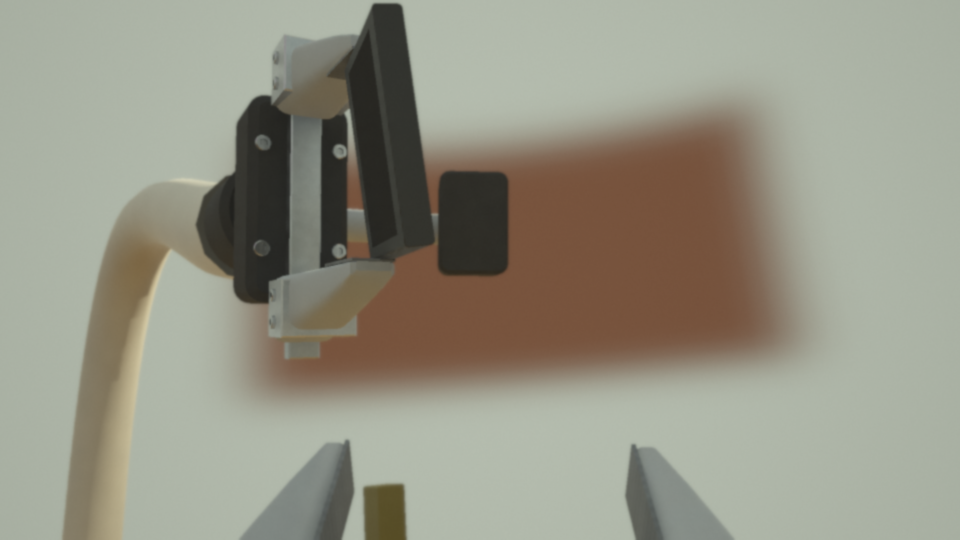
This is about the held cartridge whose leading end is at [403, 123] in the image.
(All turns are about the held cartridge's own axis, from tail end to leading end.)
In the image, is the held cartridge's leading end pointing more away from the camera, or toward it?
Toward

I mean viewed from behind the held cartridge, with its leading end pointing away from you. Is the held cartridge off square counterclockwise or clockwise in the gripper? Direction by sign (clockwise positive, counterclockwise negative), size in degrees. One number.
8.0

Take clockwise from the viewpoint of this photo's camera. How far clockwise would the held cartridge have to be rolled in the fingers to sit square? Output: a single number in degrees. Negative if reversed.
8.0
